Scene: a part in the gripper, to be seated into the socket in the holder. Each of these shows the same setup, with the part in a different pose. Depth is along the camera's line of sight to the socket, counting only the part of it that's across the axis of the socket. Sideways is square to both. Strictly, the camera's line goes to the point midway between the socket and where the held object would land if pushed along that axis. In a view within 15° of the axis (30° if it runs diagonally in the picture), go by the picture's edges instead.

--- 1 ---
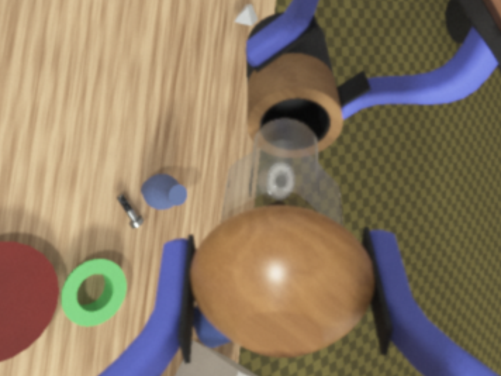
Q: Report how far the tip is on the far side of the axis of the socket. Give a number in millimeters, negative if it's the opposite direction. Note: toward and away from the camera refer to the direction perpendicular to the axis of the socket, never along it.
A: -5.5

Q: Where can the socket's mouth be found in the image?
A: (295, 125)

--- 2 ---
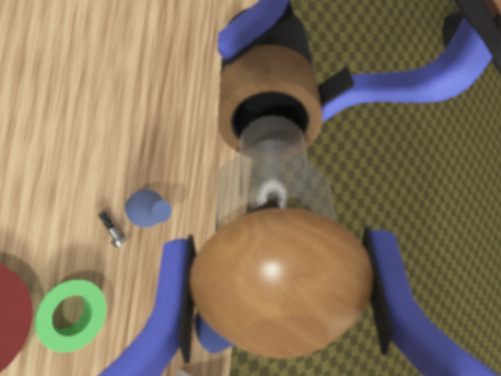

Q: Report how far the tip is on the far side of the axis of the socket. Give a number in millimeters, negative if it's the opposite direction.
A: 4.8

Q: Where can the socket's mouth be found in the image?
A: (270, 122)

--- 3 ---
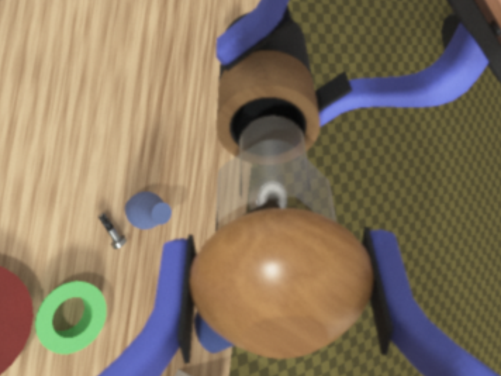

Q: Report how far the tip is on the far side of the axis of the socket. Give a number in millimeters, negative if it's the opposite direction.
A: 2.7

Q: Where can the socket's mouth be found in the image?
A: (268, 127)

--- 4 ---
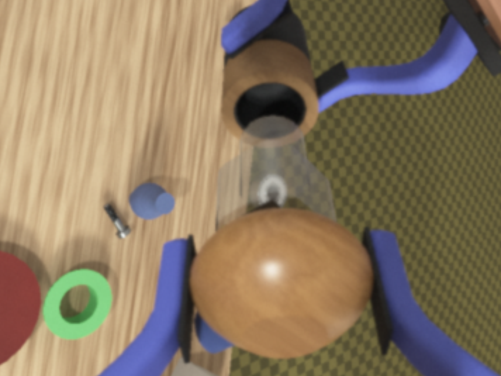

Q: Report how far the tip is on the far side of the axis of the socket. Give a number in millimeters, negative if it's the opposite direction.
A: 0.0

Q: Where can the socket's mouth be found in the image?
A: (270, 111)

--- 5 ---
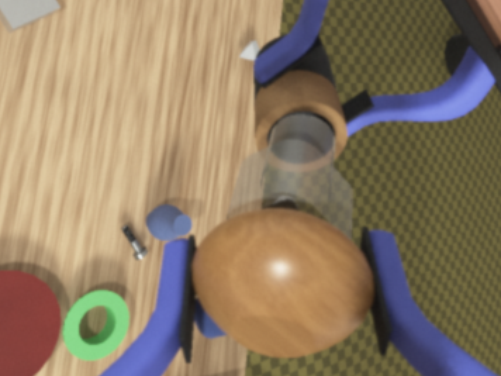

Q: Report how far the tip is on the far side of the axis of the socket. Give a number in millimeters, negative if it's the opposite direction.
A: -13.6

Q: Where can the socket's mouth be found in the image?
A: (301, 138)

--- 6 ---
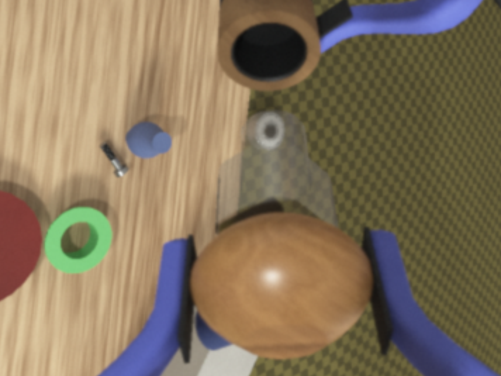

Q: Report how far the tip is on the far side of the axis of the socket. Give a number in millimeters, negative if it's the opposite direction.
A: 13.6

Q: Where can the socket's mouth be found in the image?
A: (269, 53)

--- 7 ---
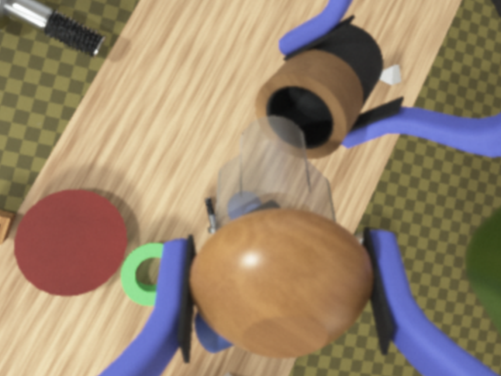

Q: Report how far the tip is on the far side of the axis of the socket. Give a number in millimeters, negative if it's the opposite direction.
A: 1.4

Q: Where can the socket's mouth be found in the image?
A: (298, 118)

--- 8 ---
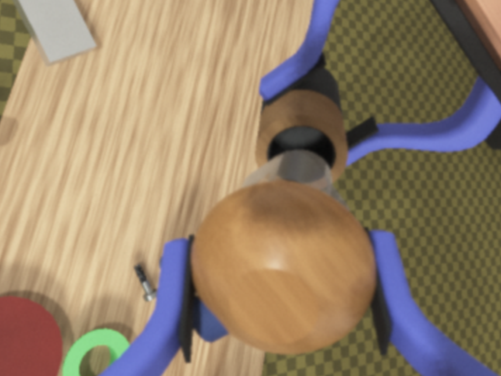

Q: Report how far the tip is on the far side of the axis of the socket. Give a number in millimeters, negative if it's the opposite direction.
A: -1.0

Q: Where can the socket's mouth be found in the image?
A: (301, 155)
